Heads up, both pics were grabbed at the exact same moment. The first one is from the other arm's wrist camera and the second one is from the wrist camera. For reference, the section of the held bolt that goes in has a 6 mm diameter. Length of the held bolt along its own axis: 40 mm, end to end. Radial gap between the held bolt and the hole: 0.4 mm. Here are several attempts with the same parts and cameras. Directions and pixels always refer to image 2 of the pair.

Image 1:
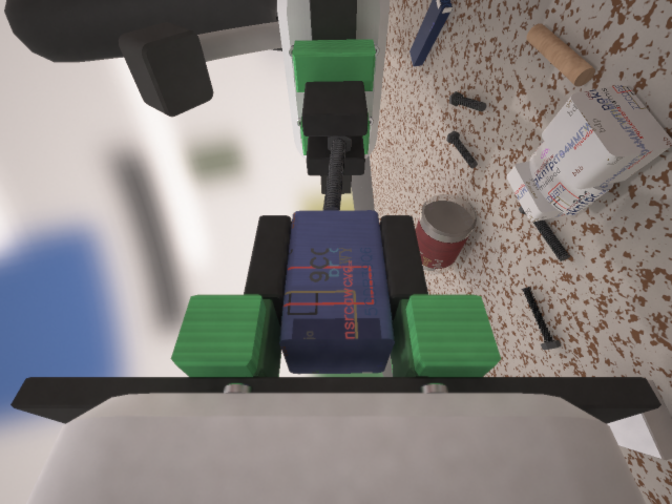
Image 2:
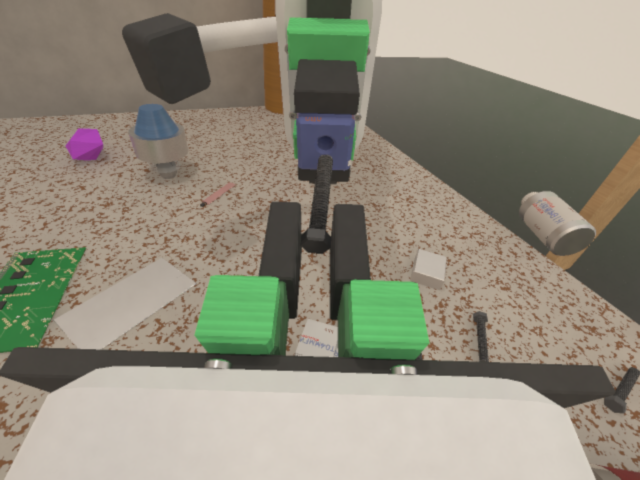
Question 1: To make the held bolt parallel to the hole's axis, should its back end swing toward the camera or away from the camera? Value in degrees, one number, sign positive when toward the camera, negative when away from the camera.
5

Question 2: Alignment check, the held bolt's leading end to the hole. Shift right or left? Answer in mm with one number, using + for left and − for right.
0
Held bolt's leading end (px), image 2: (325, 159)
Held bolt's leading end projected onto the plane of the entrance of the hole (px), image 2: (325, 145)

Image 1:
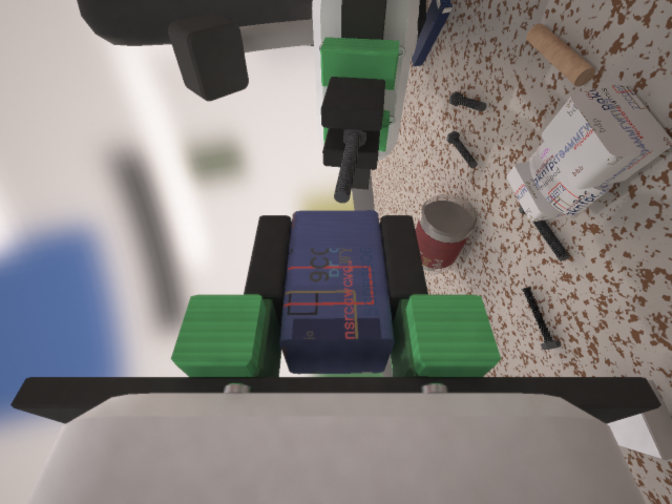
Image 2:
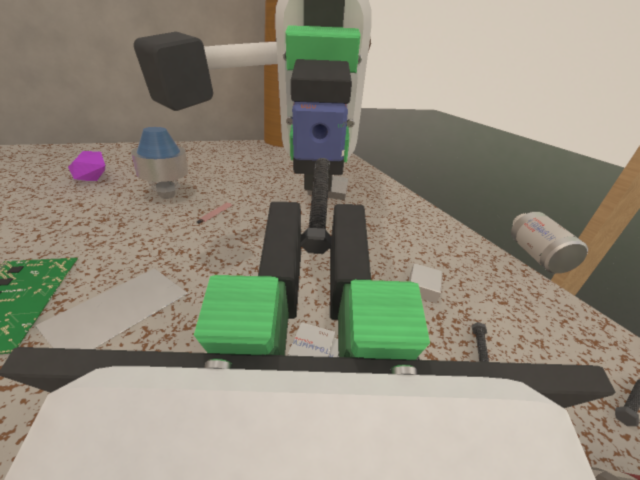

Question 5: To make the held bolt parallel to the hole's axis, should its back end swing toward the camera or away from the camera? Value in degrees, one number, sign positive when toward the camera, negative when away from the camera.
10

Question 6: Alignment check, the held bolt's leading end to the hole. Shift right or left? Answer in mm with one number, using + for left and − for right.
1
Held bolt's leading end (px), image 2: (322, 163)
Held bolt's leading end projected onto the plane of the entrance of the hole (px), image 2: (323, 141)

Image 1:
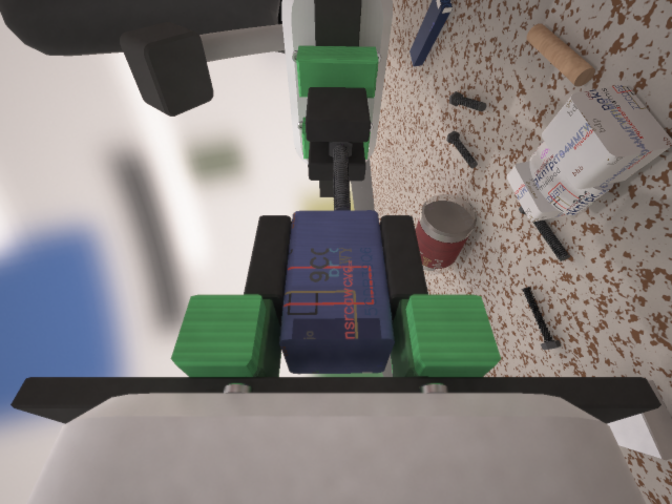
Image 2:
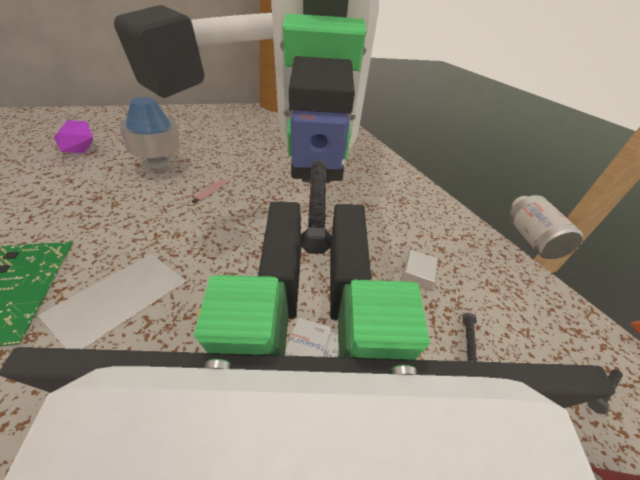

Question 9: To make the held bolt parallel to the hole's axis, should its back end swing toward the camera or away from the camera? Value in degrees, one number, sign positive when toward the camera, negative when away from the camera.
0
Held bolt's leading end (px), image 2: (318, 165)
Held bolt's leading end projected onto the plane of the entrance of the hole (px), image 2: (319, 151)

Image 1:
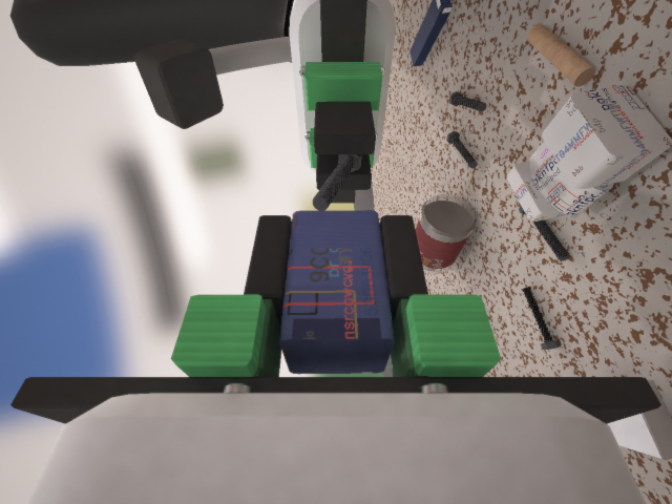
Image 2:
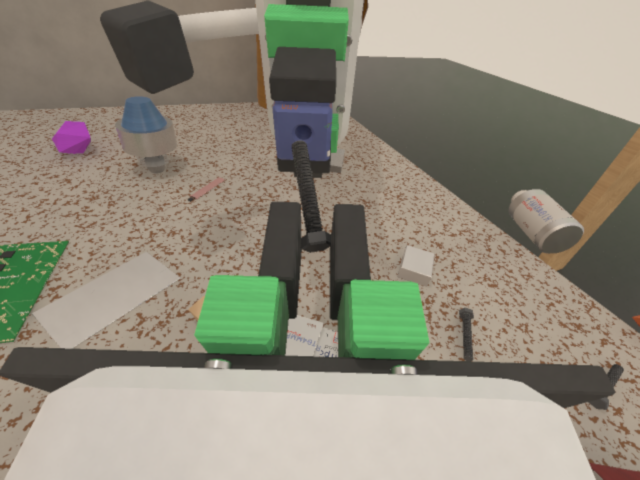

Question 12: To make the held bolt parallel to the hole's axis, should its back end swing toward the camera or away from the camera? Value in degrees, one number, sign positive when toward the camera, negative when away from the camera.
17

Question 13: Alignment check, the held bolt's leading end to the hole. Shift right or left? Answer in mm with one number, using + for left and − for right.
-1
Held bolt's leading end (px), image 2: (298, 145)
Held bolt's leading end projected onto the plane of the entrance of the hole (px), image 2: (300, 126)

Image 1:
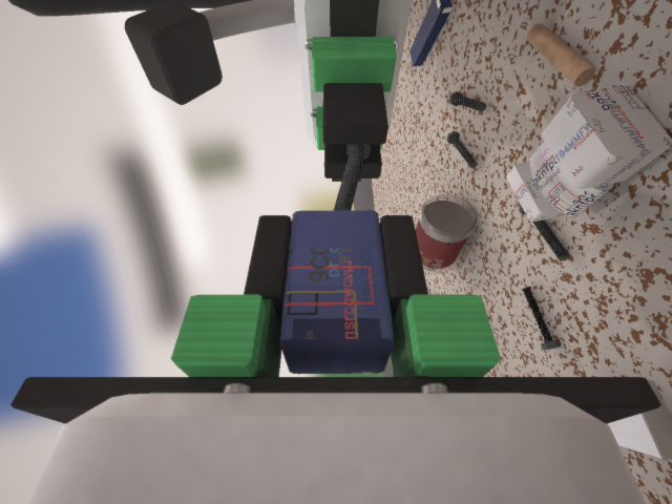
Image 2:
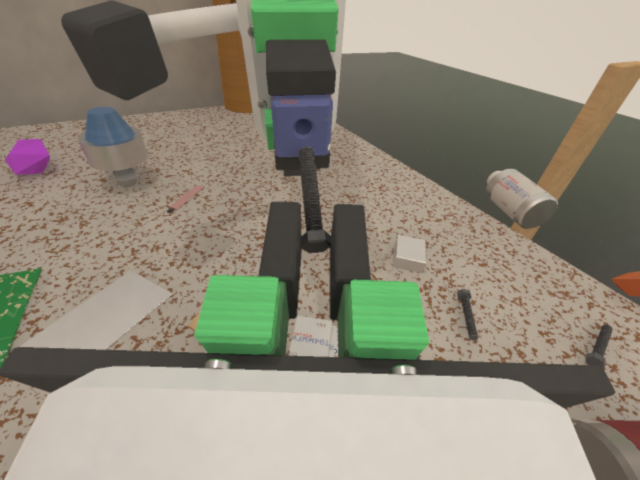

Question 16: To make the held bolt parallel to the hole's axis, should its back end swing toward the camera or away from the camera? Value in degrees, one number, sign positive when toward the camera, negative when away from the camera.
12
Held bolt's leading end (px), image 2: (306, 151)
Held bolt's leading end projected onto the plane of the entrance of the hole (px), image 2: (304, 137)

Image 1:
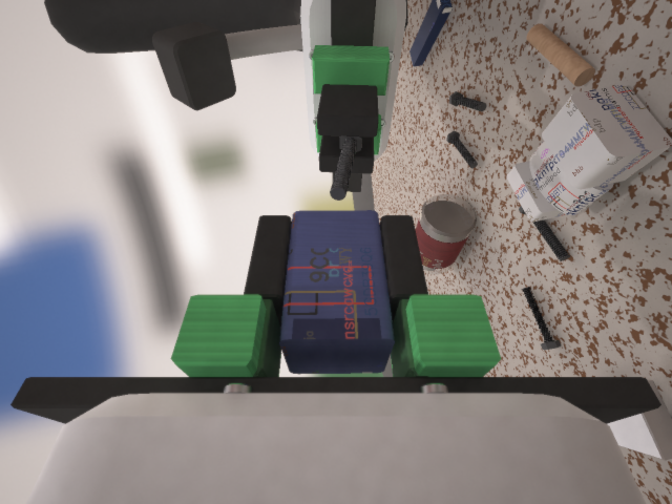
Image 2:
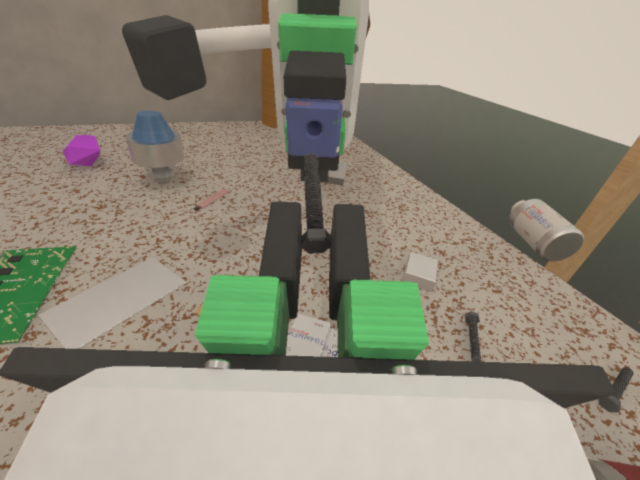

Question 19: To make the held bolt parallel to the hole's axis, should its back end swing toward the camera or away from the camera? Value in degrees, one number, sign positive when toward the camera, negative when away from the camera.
9

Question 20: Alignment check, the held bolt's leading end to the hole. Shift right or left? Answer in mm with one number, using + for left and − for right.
-1
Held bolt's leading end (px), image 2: (310, 158)
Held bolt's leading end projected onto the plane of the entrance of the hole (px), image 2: (312, 135)
